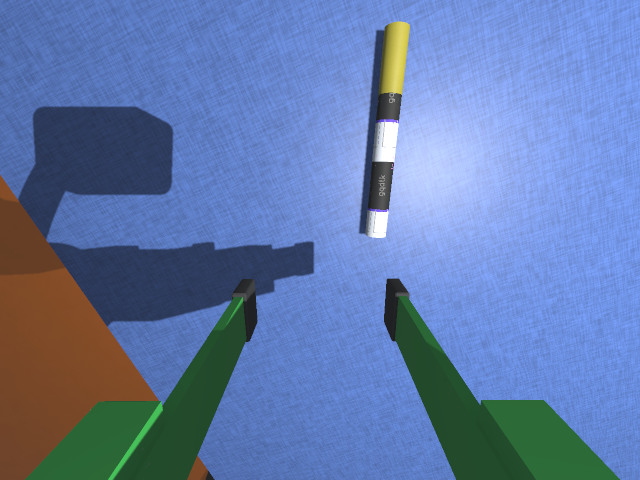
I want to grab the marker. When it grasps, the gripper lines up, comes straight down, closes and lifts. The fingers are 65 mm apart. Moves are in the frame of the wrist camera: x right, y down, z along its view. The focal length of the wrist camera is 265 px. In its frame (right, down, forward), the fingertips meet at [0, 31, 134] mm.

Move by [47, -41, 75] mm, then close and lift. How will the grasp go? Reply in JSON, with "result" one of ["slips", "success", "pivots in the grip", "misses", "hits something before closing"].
{"result": "success"}

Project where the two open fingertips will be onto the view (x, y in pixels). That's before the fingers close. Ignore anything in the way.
[338, 227] and [421, 227]

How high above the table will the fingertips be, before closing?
8 mm

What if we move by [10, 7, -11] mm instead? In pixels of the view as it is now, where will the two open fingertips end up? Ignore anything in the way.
[272, 321] and [411, 320]

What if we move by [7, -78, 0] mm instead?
[269, 146] and [397, 145]

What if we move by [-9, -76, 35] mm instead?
[255, 168] and [357, 168]
